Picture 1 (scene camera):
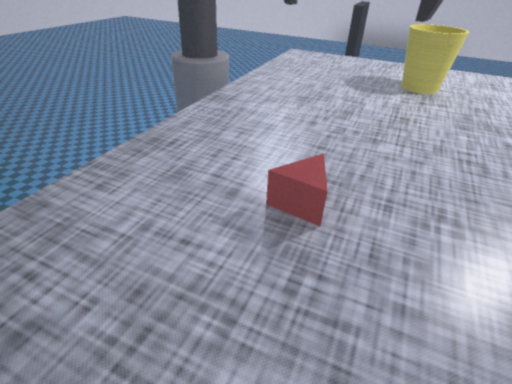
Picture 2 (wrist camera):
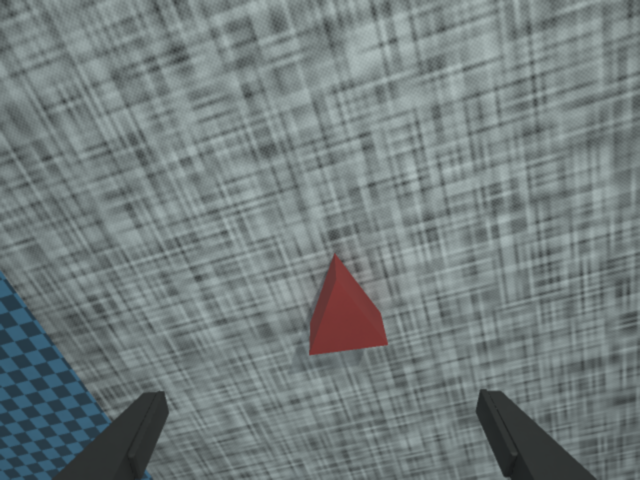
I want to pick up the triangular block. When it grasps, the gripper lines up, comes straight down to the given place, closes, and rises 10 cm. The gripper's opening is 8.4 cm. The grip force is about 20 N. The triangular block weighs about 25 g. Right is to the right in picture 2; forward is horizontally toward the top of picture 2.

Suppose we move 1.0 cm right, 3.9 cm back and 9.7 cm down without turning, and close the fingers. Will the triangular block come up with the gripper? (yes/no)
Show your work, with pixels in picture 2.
Open fingertips: [260, 313] and [418, 312]
Their height above the table: 2.2 cm
Way in: clear.
The fingers overlap it by 0.7 cm from their tips.
Width at the pads: 2.7 cm
Once gripped, the pads press on it about 25° from head-on.
Weight: about 25 g
Center of mass: [343, 311], 0.4 cm horizontally from the middle of where it's gripped
The pads can hold that.
Answer: yes

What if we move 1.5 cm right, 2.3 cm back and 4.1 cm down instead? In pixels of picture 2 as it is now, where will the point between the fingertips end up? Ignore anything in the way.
[360, 363]

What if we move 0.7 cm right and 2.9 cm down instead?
[341, 334]

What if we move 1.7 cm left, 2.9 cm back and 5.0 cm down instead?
[279, 358]

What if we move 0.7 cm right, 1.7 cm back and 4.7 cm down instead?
[339, 340]

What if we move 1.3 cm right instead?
[369, 400]

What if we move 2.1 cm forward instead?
[323, 339]

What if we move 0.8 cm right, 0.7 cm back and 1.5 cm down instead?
[346, 378]

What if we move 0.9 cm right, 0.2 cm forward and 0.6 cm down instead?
[353, 376]
